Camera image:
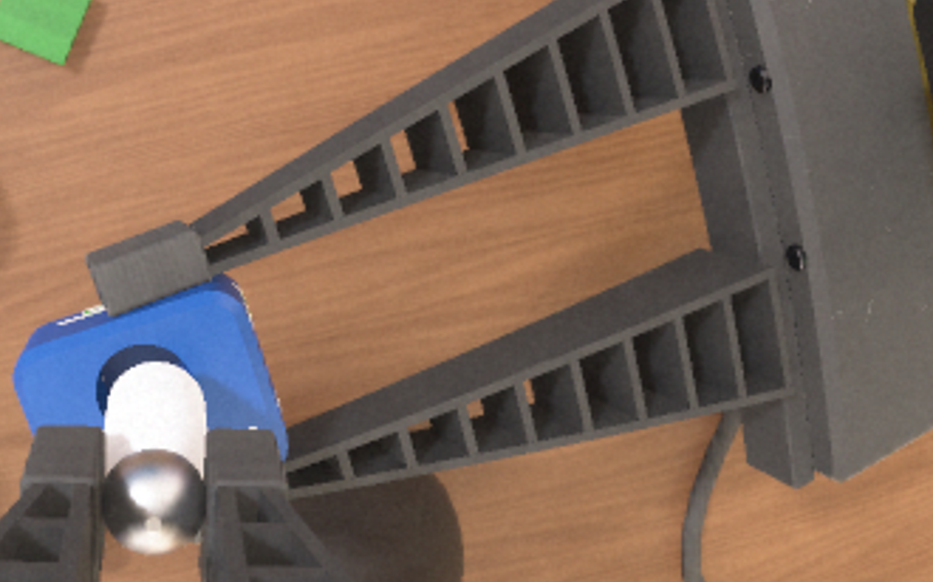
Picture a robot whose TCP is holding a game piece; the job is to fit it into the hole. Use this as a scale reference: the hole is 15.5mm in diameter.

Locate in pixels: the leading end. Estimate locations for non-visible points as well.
[156, 407]
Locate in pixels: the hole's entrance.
[145, 391]
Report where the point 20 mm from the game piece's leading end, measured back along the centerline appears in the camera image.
[155, 456]
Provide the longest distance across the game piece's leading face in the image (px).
90
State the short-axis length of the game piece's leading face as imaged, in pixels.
84
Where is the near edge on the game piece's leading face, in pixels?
[161, 364]
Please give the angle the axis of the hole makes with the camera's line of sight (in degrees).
18
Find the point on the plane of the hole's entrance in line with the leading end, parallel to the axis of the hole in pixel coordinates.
[157, 391]
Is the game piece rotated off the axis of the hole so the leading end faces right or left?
left
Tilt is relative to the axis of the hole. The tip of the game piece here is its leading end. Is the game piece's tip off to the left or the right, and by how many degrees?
The left, 2°
